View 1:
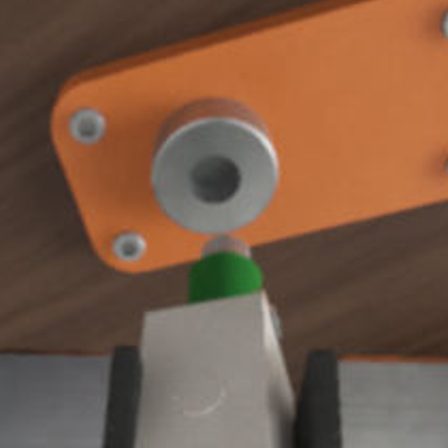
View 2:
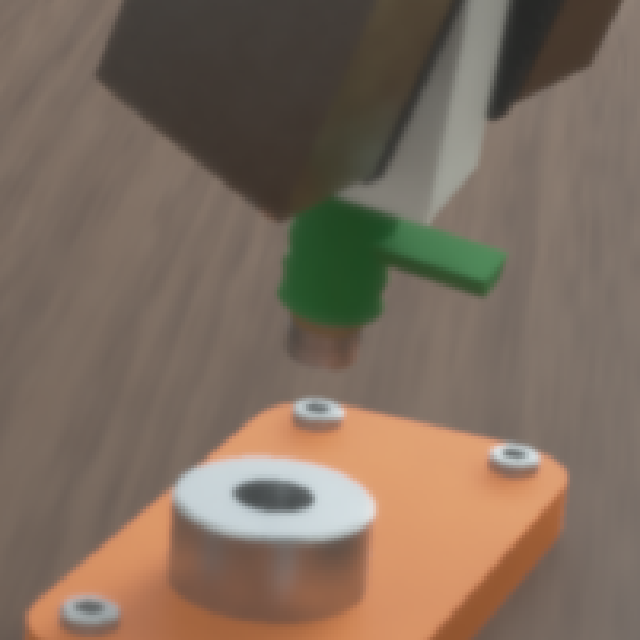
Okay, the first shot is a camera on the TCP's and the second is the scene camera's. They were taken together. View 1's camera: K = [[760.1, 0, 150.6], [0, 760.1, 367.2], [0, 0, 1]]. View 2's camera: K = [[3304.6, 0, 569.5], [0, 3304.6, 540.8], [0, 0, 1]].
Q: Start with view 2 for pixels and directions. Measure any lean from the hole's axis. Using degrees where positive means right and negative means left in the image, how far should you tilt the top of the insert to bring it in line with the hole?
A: -4.4°
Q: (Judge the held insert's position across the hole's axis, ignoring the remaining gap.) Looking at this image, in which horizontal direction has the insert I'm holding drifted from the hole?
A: To the right.
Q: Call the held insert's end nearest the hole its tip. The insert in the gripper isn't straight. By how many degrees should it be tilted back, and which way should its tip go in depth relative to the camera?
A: 8.6°, tip toward the camera
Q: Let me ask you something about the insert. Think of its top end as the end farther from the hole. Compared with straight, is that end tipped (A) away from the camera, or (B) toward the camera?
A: B
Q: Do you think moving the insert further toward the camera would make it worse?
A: Yes
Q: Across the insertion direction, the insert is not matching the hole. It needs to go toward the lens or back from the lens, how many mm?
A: Back from the lens, 1.3 mm.
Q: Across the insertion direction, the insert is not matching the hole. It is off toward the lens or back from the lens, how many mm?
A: Toward the lens, 1.3 mm.
